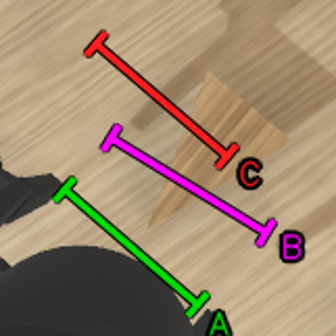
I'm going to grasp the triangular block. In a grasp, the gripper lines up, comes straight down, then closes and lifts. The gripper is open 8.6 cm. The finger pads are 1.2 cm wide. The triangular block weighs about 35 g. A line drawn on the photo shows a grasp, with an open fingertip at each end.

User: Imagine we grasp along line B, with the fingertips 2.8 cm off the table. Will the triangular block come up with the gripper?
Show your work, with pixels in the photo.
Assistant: Open fingertips: [111, 138] and [266, 232]
Way in: clear.
The fingers overlap it by 0.3 cm from their tips.
Width at the pads: 2.2 cm
Once gripped, the pads press on it about 20° from head-on.
Weight: about 35 g
Center of mass: [213, 146], 2.2 cm horizontally from the middle of where it's gripped
The pads can hold that.
Answer: Yes
